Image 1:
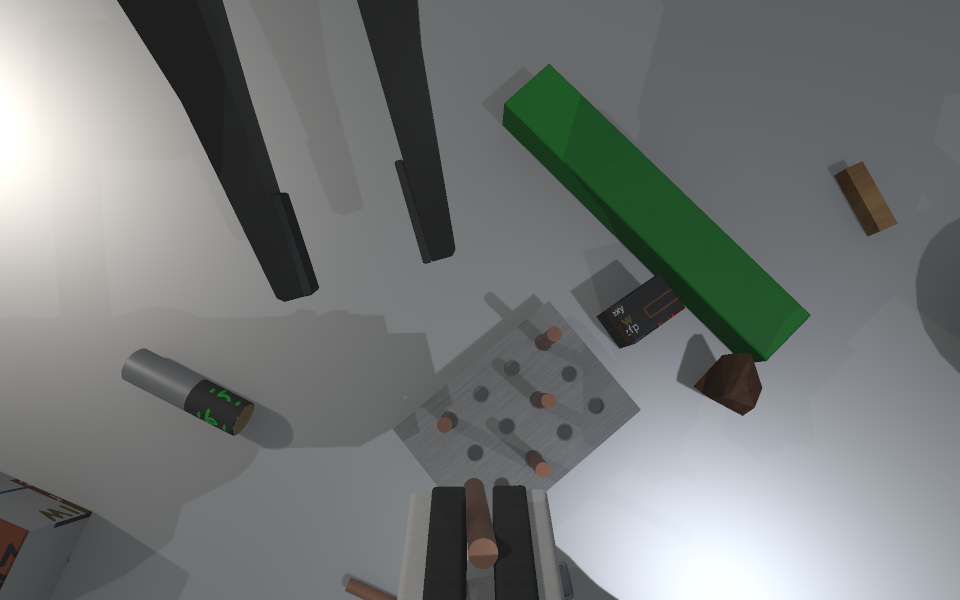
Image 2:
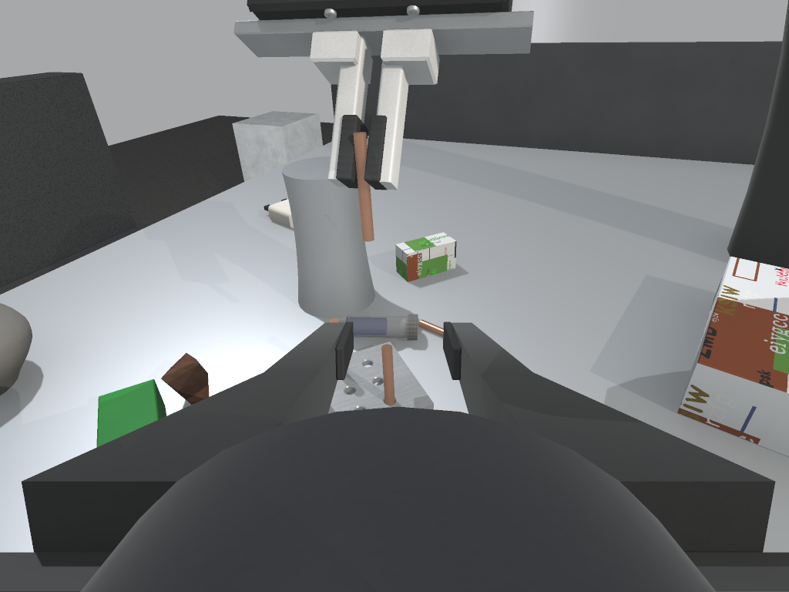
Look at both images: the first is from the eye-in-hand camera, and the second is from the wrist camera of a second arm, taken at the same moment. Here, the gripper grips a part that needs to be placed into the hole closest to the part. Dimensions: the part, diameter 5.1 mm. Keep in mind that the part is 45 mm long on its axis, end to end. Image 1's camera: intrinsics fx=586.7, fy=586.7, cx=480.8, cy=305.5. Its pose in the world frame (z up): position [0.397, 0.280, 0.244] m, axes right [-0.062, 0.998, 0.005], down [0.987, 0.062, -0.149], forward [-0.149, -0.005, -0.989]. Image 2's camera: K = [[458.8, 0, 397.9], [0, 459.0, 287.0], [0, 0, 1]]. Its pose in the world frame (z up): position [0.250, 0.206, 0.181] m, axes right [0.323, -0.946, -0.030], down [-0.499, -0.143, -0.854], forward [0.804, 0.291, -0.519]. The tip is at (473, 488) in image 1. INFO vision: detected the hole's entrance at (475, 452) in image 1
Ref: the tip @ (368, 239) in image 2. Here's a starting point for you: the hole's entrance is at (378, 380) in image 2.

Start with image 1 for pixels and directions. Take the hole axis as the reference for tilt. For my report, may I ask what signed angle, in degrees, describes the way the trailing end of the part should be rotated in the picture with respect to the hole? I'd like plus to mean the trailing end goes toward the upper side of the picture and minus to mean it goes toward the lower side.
+5°
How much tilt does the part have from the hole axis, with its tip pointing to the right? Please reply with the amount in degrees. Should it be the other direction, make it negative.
-2
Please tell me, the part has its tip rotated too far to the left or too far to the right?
Too far to the left.
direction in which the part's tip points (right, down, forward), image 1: [-0.05, 0.07, 1.00]
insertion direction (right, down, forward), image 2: [0.03, 0.85, 0.52]
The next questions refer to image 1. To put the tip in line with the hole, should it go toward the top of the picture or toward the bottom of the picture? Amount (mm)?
0.6 mm up
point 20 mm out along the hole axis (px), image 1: (475, 458)
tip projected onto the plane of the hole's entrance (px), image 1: (475, 454)
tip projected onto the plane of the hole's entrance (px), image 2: (378, 380)
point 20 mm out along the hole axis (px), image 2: (376, 351)
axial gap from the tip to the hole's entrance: 82.9 mm
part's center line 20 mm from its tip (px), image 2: (364, 195)
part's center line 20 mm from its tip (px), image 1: (477, 511)
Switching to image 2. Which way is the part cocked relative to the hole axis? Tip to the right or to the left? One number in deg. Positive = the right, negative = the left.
1
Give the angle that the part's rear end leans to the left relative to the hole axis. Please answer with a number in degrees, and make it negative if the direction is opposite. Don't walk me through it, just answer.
1
